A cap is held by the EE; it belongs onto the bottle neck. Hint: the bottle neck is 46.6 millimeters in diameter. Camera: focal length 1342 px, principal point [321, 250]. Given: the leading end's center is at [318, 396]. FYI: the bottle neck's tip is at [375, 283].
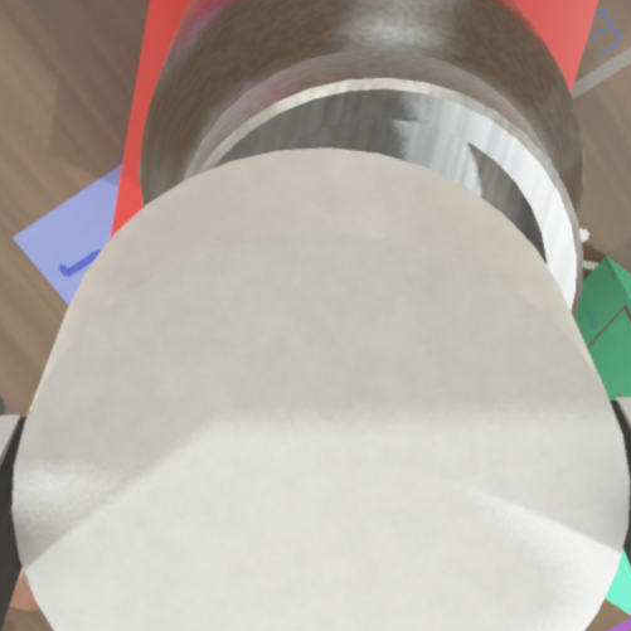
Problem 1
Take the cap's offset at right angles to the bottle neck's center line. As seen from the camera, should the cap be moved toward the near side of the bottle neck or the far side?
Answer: near

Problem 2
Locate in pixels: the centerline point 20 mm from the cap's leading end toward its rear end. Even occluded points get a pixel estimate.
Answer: [321, 513]

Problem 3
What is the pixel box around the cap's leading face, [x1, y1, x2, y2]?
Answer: [55, 148, 578, 611]

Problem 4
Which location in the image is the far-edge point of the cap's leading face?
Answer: [337, 610]

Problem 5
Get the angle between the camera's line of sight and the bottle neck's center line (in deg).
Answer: 24.1°

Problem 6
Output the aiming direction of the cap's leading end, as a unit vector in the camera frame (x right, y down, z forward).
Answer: [-0.02, -0.38, 0.92]

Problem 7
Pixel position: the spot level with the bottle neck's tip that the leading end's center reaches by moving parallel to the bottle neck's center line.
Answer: [315, 302]

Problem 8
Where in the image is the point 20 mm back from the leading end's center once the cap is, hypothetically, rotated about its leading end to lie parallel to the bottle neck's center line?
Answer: [321, 513]

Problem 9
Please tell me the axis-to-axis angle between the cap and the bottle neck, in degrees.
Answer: 0.0°
